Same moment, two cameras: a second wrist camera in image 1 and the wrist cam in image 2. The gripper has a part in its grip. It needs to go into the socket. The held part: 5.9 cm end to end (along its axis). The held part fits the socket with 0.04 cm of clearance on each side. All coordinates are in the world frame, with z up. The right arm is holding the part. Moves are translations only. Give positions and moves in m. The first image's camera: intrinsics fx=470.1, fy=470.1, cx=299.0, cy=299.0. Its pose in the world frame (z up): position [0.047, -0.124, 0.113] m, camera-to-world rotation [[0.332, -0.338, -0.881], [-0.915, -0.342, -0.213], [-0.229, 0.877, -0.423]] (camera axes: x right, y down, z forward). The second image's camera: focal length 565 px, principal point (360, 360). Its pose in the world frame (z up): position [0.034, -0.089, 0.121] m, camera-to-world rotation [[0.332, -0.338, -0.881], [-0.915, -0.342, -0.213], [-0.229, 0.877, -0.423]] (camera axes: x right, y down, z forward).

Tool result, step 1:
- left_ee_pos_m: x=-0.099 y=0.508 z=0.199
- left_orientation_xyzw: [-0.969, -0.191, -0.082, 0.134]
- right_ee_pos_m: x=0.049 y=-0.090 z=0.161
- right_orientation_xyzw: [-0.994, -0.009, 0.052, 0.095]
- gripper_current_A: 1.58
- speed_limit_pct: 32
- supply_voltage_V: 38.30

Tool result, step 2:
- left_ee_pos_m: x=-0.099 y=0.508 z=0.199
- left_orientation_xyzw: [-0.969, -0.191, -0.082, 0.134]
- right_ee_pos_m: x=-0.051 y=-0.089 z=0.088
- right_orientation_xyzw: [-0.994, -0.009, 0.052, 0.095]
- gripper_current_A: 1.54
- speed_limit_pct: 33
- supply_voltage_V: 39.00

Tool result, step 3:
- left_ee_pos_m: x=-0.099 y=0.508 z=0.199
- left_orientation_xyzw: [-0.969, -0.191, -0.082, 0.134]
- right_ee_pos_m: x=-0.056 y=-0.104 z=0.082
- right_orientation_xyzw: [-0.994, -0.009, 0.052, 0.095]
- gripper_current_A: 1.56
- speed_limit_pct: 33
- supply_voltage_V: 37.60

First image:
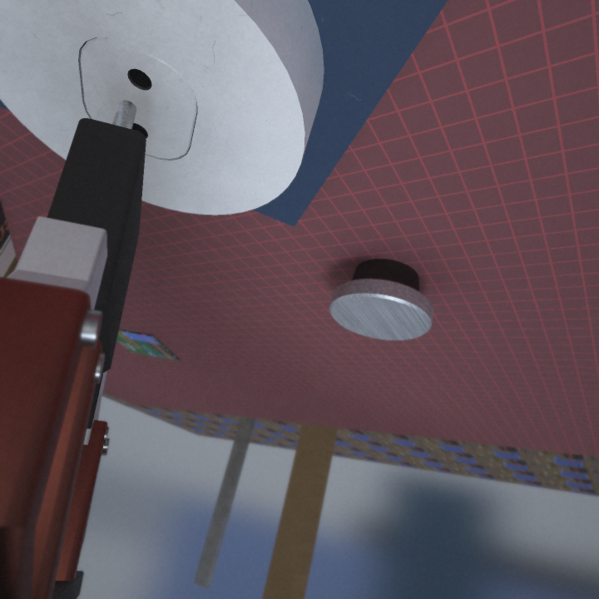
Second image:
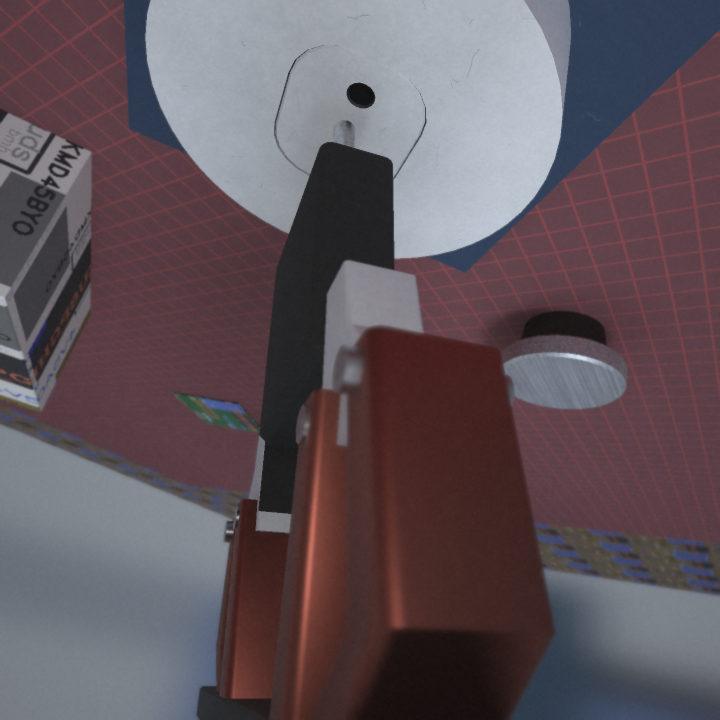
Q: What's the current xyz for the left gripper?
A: x=-0.099 y=0.508 z=0.199
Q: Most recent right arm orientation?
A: [-0.994, -0.009, 0.052, 0.095]
